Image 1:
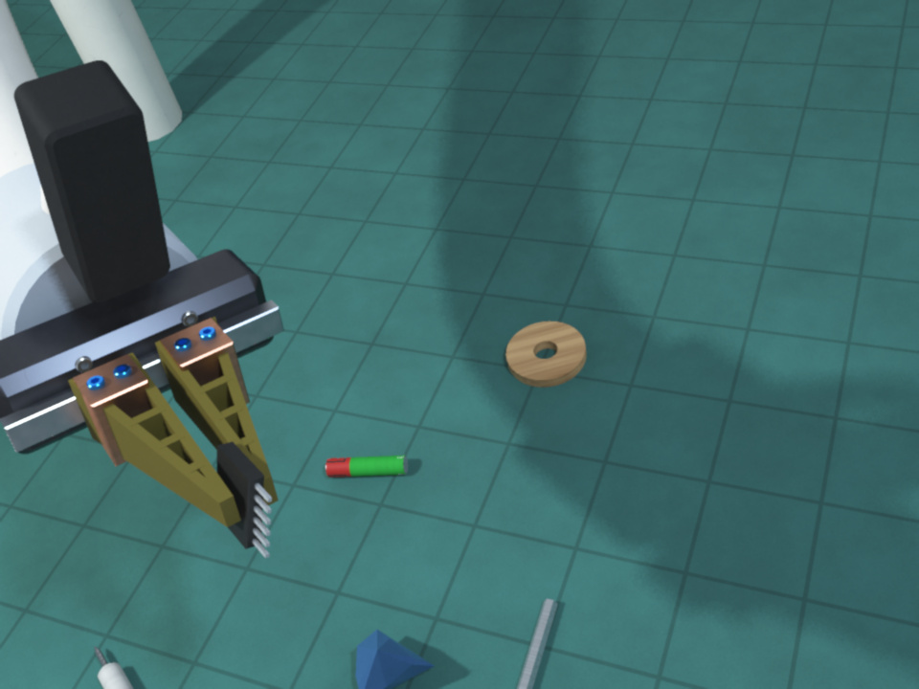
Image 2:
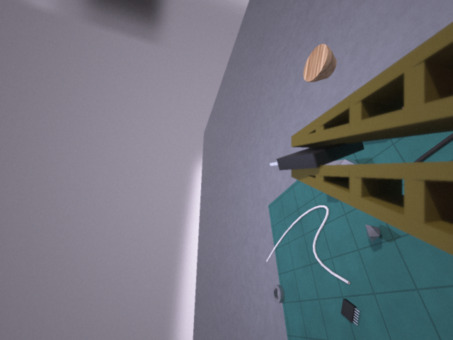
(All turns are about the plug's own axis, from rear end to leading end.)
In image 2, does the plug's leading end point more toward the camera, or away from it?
Away
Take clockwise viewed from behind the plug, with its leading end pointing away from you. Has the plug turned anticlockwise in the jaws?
Yes
